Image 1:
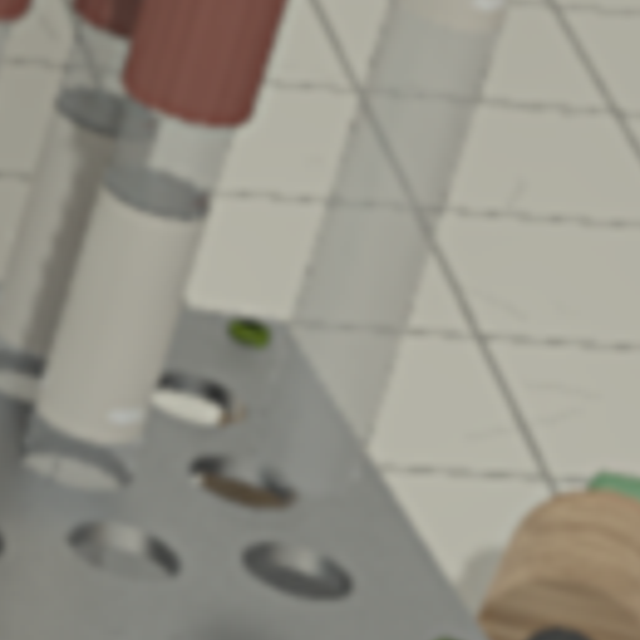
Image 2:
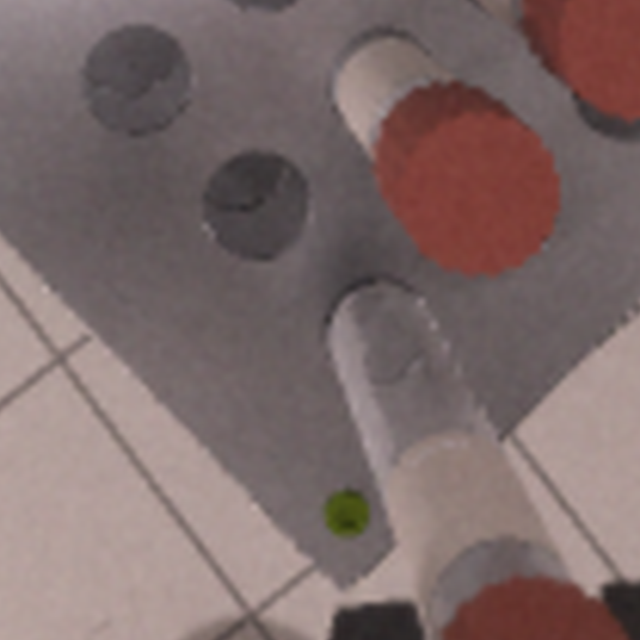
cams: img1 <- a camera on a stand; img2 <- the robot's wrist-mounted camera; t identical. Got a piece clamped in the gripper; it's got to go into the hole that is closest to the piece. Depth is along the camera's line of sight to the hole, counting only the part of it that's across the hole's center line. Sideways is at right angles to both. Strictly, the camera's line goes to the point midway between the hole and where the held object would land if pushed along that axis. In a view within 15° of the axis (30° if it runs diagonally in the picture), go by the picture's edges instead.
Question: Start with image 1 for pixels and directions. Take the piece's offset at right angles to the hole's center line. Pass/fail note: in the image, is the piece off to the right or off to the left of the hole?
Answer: Off to the left
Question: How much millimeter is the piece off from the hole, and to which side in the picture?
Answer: 2.2 mm to the left
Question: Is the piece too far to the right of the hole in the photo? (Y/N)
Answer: N
